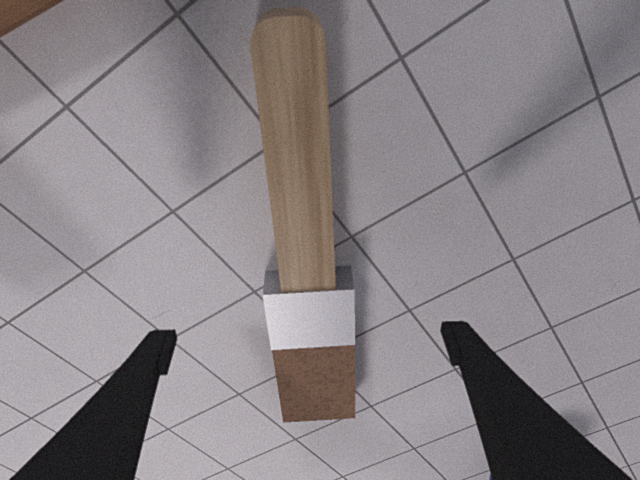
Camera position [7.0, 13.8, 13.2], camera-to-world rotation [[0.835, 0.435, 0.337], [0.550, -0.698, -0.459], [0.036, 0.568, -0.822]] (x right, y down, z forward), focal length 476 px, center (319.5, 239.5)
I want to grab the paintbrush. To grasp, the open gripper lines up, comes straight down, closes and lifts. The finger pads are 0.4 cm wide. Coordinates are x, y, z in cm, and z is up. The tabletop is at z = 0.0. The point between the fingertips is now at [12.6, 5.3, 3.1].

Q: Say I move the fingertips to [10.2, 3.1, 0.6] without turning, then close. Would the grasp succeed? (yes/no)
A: no

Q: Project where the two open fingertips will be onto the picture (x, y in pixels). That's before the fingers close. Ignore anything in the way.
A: [98, 293] and [327, 287]

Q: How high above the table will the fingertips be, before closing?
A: 0.6 cm
